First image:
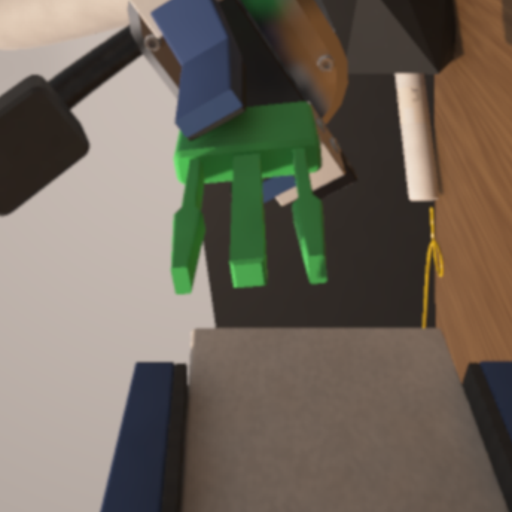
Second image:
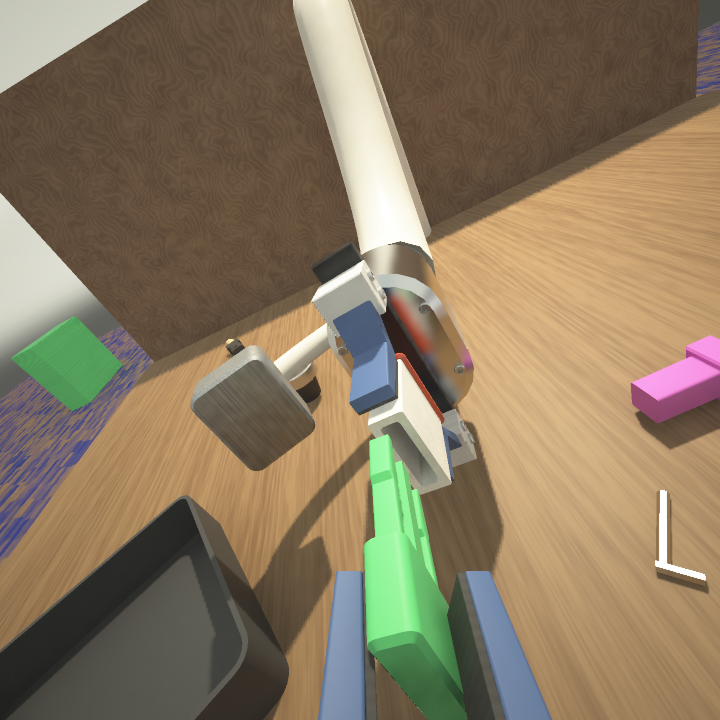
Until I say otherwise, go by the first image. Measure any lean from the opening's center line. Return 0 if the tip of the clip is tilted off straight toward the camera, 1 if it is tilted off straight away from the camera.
0

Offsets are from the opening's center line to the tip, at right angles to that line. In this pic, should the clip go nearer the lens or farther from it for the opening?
Farther

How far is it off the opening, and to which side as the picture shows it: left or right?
8.3 mm to the left

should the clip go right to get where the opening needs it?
yes
